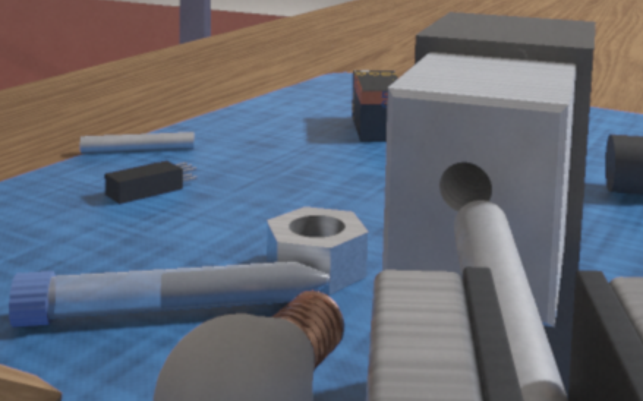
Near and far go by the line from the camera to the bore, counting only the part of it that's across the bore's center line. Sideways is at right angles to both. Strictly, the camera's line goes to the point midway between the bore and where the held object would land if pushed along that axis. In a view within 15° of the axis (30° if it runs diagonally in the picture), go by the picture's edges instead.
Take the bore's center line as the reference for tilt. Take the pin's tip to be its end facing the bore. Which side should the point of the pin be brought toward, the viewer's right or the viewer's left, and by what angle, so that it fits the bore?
The viewer's right, 13°
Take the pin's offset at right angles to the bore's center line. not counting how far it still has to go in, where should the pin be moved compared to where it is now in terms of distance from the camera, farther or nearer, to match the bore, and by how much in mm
nearer, 1 mm
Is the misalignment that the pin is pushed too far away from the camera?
Yes
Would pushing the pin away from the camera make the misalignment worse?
Yes
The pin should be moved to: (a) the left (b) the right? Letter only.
a
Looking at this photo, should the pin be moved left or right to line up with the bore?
It should be moved left.
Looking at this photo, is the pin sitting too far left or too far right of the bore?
It's sitting too far right.
